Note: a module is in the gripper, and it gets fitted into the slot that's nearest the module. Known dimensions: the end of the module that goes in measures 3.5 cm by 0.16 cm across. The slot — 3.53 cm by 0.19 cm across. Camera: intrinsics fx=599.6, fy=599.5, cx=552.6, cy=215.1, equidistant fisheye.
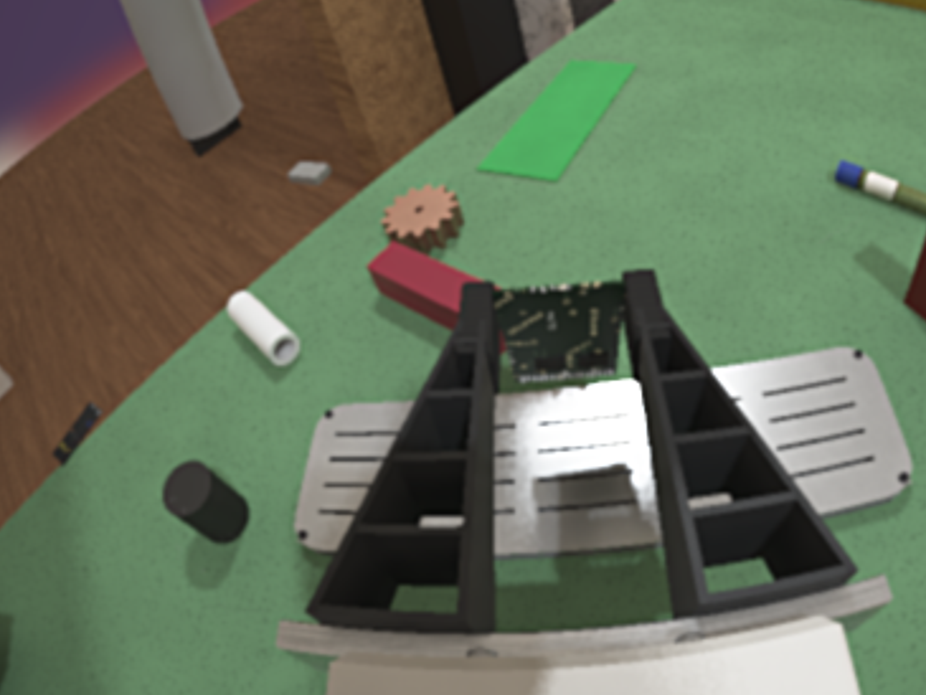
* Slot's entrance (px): (583, 419)
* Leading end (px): (565, 376)
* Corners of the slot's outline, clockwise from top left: (537, 422), (628, 412), (629, 416), (537, 426)
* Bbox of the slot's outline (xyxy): [537, 412, 629, 426]
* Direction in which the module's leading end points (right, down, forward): [0.05, 0.63, 0.78]
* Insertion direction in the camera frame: [0.16, 0.75, 0.64]
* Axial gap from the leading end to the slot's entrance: 30.7 mm
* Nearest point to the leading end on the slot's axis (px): (571, 375)
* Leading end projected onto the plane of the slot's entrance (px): (577, 420)
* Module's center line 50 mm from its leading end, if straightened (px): (539, 278)
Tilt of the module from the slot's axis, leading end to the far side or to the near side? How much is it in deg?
Far side, 12°
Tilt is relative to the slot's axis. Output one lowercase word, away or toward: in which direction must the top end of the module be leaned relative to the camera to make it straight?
away
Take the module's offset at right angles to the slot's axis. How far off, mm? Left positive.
2.2 mm
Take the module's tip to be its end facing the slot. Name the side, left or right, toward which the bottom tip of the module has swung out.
left
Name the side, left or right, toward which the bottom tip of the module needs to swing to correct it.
right
